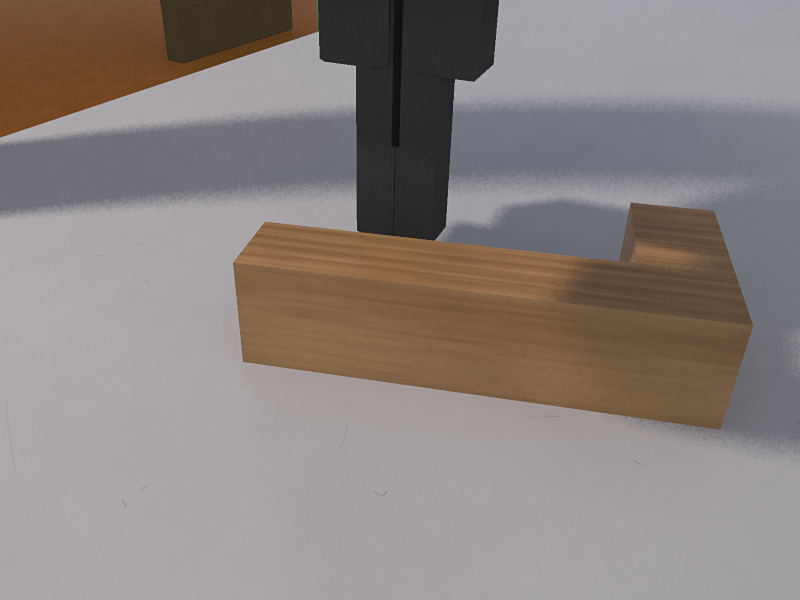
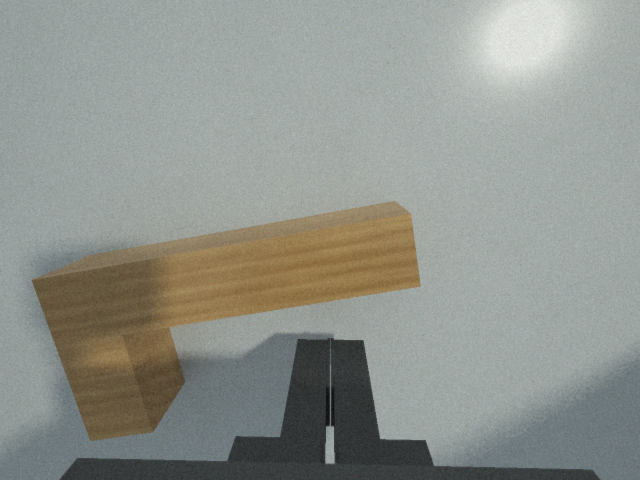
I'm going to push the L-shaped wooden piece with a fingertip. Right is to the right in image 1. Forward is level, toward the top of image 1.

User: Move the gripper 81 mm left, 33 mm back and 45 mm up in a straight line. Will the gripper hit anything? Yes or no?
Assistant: No
